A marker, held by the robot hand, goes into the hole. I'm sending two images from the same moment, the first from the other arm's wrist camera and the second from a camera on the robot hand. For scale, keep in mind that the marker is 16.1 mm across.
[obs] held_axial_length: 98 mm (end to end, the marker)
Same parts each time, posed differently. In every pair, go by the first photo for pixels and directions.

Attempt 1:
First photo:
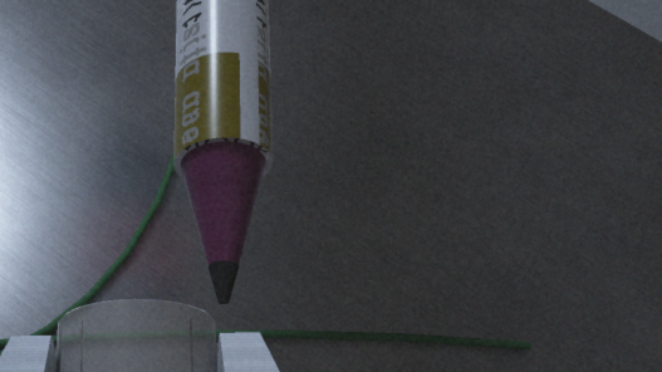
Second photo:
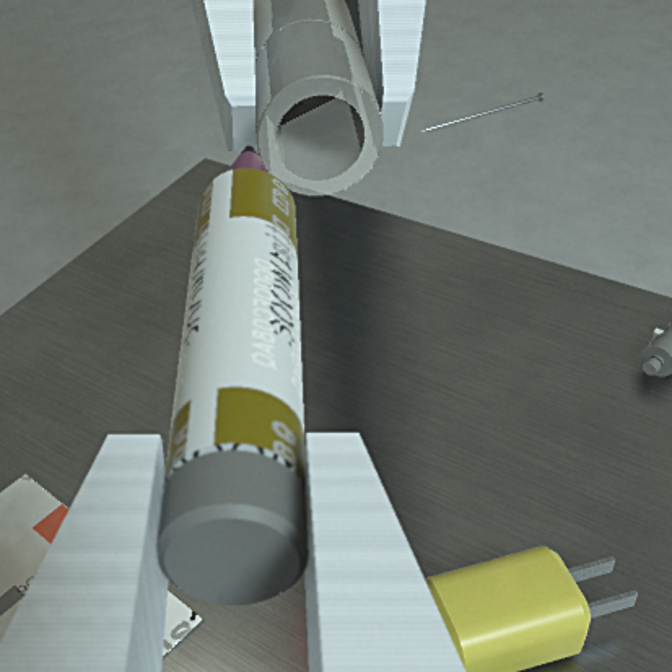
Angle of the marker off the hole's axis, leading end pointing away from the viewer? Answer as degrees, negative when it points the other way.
-0.1
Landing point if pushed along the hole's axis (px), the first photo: (224, 323)

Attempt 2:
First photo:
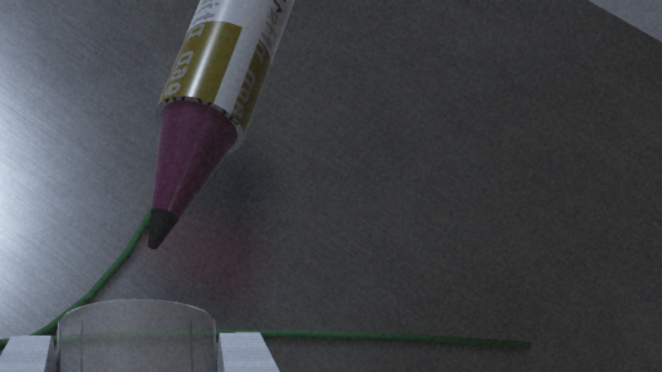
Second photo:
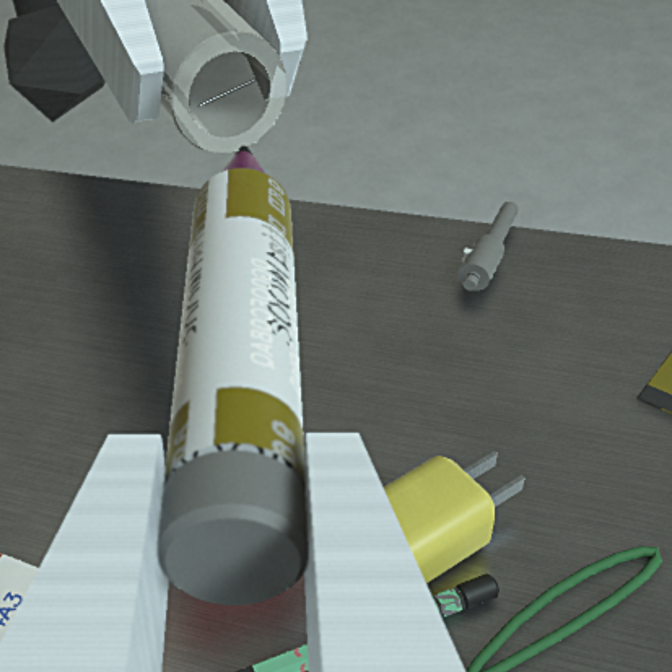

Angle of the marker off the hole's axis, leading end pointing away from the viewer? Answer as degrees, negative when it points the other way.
1.0
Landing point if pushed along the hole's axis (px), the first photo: (153, 332)

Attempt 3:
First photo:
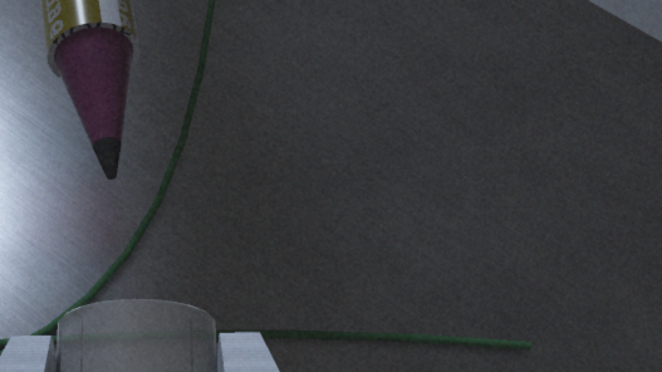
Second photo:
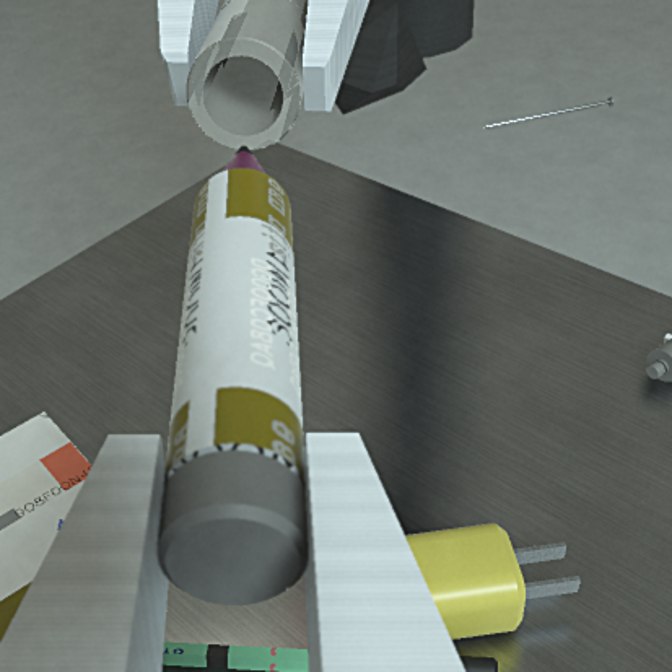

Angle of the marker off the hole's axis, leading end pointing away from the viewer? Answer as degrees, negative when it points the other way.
-0.6
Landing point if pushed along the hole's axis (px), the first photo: (110, 324)

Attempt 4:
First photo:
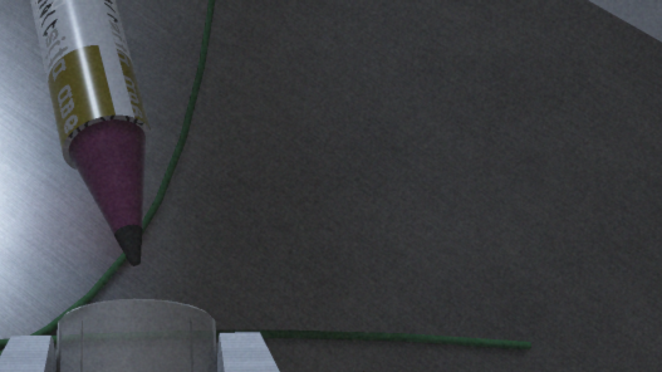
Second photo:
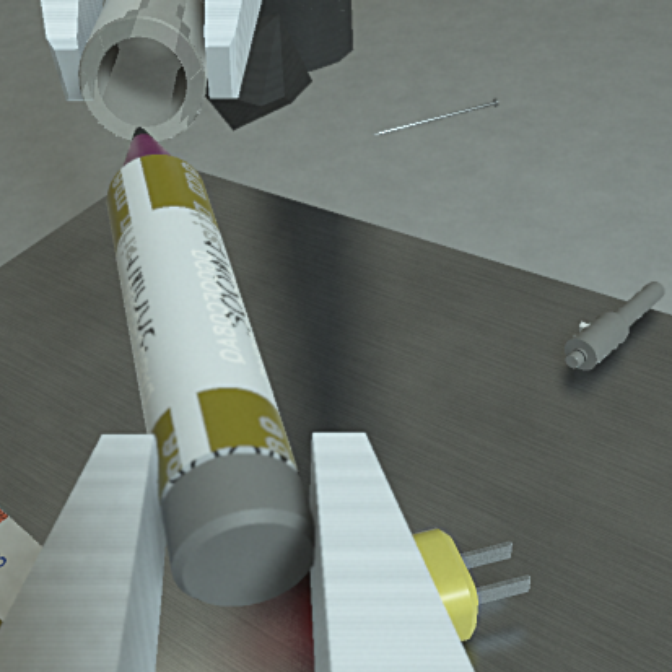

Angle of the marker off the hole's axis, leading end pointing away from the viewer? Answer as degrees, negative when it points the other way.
-5.7
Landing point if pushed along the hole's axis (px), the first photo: (136, 332)
